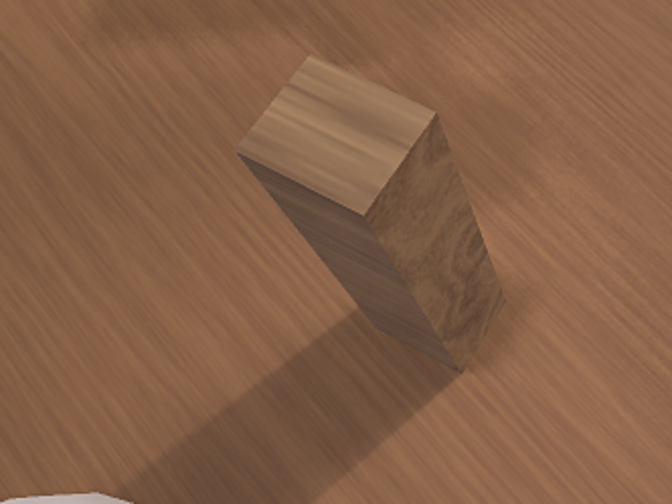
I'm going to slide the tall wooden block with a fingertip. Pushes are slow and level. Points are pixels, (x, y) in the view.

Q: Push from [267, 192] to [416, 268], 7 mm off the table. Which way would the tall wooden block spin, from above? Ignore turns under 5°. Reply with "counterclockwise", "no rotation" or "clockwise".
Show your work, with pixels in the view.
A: In the view, it goes mostly right.
The center of mass is at [400, 242]. Projected to the push's height, it's at [435, 305].
The push's line passes above the center of mass.
Pushing right, above the center of mass, turns it clockwise.
Answer: clockwise
